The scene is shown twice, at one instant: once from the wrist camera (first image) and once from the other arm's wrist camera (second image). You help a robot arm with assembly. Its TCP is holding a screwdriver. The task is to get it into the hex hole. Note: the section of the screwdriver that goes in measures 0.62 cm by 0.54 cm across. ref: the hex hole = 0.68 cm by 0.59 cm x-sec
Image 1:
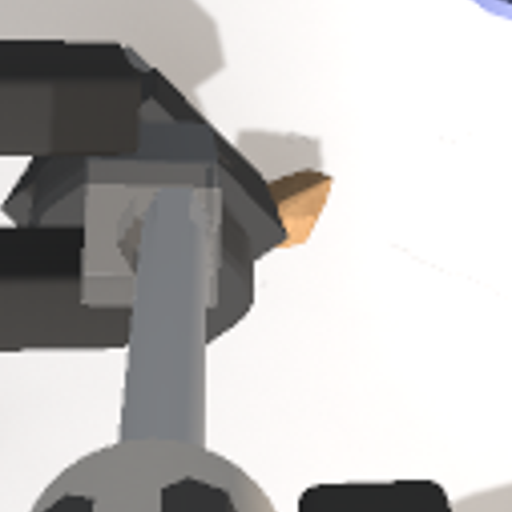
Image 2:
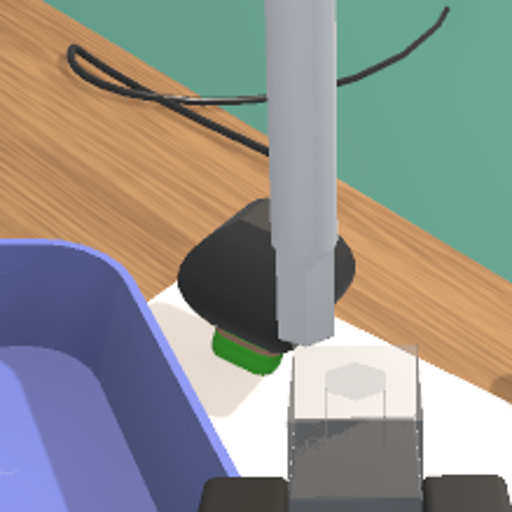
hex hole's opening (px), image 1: (151, 246)
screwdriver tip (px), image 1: (175, 214)
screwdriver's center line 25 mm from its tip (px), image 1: (169, 305)
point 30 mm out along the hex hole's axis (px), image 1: (158, 361)
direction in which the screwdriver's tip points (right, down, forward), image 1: [0.00, -0.15, 0.99]
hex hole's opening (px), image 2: (355, 380)
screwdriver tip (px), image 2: (305, 331)
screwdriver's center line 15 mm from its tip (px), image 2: (303, 192)
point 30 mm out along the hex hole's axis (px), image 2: (355, 87)
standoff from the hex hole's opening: 4.3 mm
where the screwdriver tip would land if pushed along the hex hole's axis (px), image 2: (306, 370)
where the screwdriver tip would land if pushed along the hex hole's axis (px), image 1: (174, 200)
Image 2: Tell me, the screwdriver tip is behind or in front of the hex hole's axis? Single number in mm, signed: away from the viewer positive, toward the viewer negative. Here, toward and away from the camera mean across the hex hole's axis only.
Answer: 2.1
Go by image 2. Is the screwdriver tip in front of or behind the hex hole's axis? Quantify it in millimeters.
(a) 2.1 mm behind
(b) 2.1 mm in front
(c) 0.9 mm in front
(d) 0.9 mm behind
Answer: a
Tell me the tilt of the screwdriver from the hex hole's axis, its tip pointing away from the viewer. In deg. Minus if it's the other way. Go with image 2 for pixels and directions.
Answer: 3
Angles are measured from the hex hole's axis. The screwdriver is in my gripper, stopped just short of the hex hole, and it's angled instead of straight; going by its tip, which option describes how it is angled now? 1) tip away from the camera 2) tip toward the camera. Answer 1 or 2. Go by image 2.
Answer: 1
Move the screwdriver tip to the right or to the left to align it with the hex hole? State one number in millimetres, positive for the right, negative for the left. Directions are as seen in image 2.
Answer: 4.8
